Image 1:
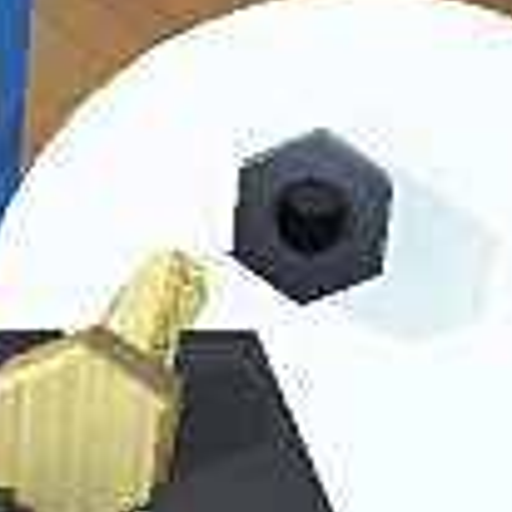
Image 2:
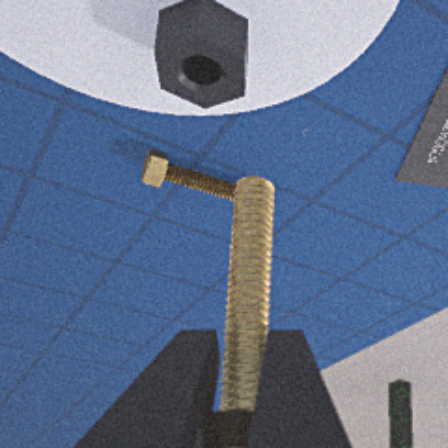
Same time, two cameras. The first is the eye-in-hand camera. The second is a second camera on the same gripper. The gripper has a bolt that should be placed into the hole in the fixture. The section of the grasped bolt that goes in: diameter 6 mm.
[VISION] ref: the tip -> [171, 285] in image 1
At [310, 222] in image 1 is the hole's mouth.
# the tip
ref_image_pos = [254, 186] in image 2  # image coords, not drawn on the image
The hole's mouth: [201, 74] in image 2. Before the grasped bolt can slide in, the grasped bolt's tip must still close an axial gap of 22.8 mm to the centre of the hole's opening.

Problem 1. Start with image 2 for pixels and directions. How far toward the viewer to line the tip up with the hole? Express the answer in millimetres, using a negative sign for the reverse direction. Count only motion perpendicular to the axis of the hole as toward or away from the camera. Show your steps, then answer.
Tip at [254, 186], hole at [201, 74]
Gap along the axis ≈ 22.8 mm
Pushed straight in, it lands at [262, 68]
Its miss has a component of 15.6 px toward the viewer
Scale that way ≈ 4.52 px/mm
Offset = 15.6 / 4.52 = 3.5 mm
So: -3.5

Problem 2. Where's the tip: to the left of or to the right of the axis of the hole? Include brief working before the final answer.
Tip at [254, 186], hole at [201, 74]
Gap along the axis ≈ 22.8 mm
Pushed straight in, it lands at [262, 68]
Its miss has a component of 60.3 px to the right
Scale that way ≈ 6.27 px/mm
Offset = 60.3 / 6.27 = 9.6 mm
So: Right
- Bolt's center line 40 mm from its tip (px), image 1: [78, 439]
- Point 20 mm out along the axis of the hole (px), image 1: [304, 262]
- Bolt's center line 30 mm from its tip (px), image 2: [244, 376]
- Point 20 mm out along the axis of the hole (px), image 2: [190, 176]
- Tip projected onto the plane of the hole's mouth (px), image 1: [200, 236]

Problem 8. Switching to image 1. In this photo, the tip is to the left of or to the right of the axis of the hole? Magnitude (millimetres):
Left, 10.1 mm

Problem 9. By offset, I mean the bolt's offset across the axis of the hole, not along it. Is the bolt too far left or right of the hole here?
left
